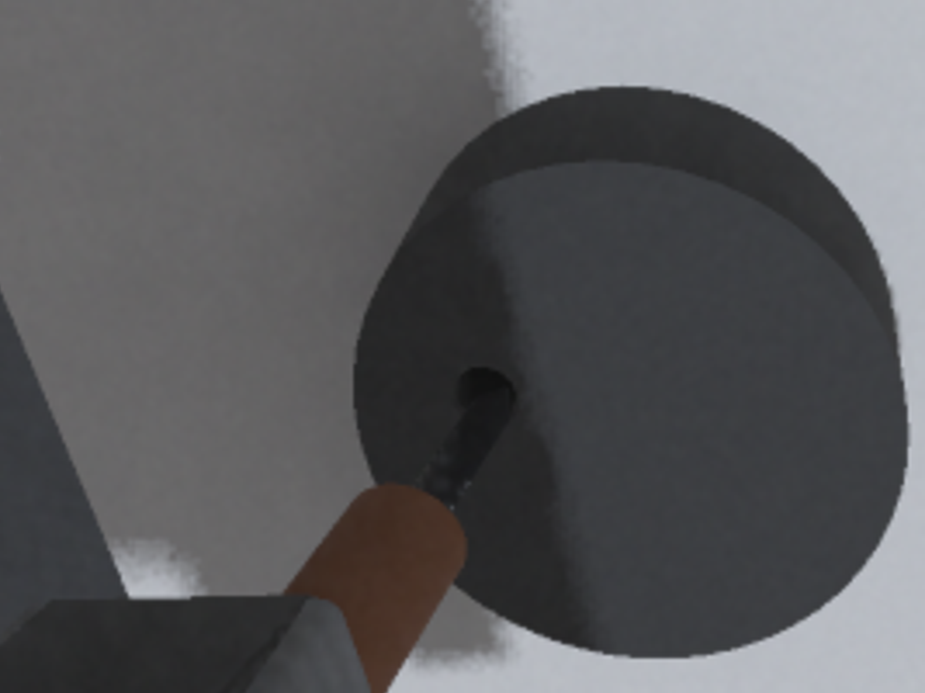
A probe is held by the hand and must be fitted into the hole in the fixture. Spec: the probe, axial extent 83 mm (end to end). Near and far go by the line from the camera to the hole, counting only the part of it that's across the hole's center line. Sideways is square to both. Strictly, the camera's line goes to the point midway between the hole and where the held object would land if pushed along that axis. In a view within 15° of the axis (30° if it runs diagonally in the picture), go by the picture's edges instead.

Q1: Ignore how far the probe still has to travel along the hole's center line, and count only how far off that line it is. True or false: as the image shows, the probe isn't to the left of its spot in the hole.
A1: True

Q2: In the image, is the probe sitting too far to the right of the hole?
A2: Yes

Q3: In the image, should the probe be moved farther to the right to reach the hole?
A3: No

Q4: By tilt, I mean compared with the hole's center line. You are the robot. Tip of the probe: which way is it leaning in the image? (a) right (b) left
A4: a

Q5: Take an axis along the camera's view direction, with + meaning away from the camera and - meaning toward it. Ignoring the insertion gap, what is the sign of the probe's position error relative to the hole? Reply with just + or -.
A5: -
